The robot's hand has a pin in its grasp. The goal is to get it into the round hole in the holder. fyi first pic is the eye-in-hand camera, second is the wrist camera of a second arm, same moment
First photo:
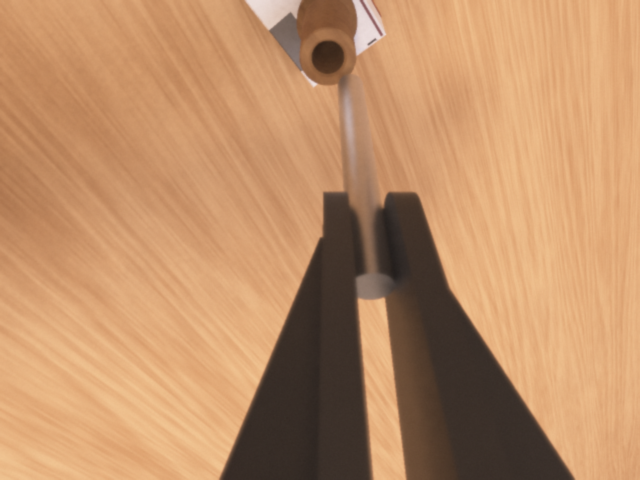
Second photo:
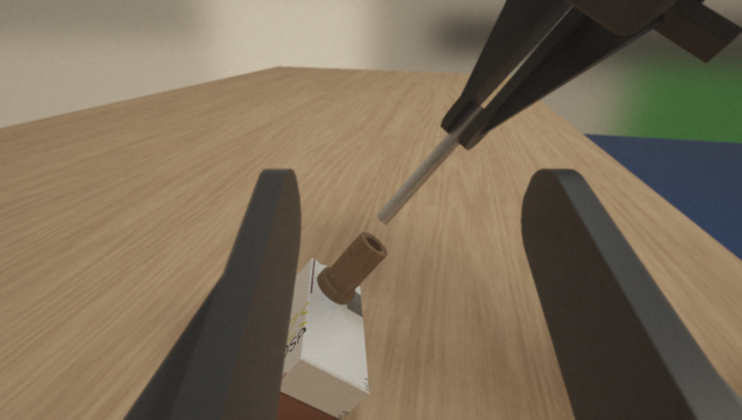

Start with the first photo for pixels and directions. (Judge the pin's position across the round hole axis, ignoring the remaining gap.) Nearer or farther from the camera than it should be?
farther
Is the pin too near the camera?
No
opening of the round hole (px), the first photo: (327, 58)
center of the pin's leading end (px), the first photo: (350, 86)
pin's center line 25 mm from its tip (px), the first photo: (355, 138)
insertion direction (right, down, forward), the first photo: [0.00, -0.73, 0.69]
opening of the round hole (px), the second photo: (374, 243)
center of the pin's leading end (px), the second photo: (381, 219)
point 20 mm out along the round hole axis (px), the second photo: (402, 212)
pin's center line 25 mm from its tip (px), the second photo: (417, 179)
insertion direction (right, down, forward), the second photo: [-0.63, 0.72, 0.29]
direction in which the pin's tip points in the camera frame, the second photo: [-0.63, 0.72, 0.29]
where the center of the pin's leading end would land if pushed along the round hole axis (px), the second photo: (369, 233)
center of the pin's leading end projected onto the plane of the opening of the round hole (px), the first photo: (348, 71)
